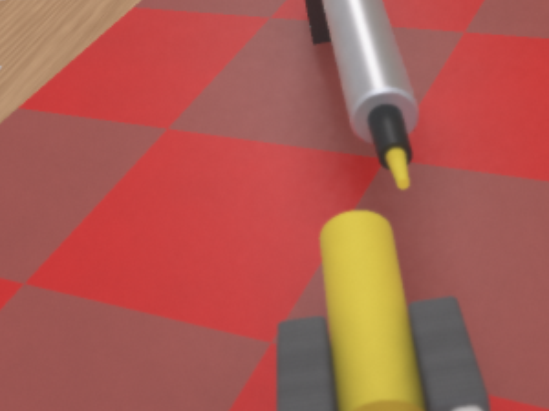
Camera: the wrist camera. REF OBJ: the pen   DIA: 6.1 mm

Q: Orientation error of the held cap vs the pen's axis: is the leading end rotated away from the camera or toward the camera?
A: Toward
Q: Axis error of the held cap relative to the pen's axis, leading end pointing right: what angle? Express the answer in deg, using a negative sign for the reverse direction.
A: +2
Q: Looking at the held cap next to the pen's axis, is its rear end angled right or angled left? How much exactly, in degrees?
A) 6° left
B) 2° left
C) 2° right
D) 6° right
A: B
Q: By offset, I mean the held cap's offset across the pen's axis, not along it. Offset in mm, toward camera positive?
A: -4.1 mm
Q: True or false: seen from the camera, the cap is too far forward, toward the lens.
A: False
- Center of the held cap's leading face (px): (355, 235)
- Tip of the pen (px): (403, 184)
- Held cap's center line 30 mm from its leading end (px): (380, 404)
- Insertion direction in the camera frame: [-0.06, -0.53, 0.85]
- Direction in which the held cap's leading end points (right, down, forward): [-0.05, -0.63, 0.78]
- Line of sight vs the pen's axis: 37°
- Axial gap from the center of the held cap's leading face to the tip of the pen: 4.4 mm
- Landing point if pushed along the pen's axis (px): (352, 217)
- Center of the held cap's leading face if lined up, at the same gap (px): (408, 201)
